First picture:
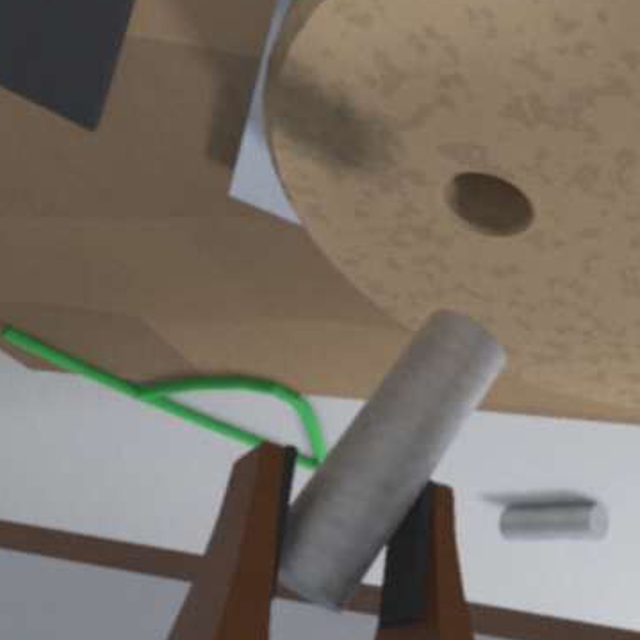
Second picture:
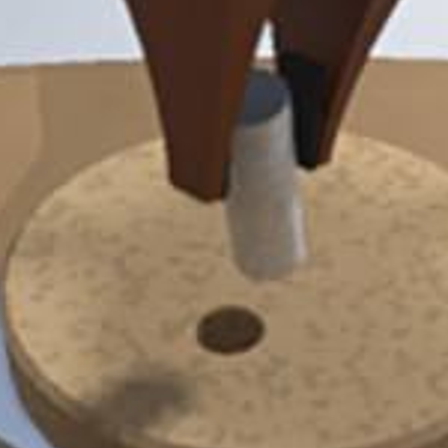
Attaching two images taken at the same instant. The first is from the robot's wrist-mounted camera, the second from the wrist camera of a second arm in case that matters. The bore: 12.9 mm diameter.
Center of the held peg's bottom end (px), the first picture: (467,339)
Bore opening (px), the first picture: (485,205)
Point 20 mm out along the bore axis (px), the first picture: (452,324)
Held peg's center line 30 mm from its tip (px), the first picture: (343,518)
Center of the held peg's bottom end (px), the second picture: (267,252)
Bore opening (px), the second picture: (228,329)
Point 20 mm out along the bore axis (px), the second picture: (227,243)
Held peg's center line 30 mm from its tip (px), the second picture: (252,139)
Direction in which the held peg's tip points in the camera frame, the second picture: [0.08, 0.44, 0.90]
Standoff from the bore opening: 18.1 mm
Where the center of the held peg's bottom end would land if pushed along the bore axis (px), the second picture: (266,329)
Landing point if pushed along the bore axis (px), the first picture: (495,236)
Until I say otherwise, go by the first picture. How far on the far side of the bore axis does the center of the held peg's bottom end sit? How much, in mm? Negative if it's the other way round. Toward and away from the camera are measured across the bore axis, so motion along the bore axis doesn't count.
+6.7
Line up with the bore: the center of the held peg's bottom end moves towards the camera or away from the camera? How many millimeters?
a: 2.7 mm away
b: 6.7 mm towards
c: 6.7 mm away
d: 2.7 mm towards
b
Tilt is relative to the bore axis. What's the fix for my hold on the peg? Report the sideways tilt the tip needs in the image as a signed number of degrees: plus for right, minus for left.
-17°
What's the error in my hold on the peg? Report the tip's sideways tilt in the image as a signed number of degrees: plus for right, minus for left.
17°
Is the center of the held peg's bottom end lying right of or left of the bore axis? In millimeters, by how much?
Right, 2.5 mm
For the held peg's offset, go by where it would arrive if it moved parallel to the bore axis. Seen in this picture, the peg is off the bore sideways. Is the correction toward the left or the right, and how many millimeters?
Toward the left, 2.5 mm
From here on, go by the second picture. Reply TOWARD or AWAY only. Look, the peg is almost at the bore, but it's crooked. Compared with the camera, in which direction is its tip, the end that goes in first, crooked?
AWAY
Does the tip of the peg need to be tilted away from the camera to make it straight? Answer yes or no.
no
